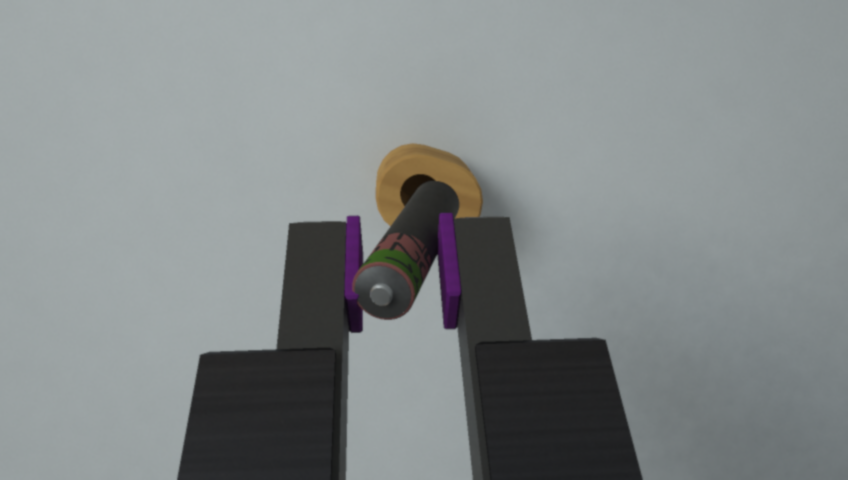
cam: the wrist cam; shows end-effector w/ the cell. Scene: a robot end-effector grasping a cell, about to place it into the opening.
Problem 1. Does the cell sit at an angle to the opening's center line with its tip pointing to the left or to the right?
Right
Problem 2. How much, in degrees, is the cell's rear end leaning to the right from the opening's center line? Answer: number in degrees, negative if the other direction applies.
-16
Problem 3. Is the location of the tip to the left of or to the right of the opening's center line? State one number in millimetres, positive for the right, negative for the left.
1.3
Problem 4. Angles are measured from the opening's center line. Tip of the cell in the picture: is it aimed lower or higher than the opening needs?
higher
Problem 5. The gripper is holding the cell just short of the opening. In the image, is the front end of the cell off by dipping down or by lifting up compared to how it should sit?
up
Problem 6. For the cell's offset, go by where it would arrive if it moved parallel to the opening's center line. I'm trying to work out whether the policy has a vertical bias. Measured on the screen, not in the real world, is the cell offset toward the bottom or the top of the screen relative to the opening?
Top
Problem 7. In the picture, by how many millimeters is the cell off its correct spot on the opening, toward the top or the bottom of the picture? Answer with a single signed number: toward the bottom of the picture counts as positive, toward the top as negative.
-7.0 mm
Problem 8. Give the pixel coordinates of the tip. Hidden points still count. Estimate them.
[436, 202]
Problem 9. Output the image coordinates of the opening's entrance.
[420, 193]
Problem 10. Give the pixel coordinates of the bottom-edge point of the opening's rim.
[420, 213]
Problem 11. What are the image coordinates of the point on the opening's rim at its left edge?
[400, 194]
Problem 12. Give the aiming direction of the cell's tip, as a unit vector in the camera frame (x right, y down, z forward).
[0.22, -0.38, 0.90]
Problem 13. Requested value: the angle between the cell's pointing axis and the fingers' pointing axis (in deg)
32
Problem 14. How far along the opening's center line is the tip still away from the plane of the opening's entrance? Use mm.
Can't tell exactly when looking along the axis: roughly 33 to 53 mm. A look from the side would settle it.
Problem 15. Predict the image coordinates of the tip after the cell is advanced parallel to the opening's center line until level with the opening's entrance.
[425, 169]
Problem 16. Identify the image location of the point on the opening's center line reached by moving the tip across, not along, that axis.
[430, 233]
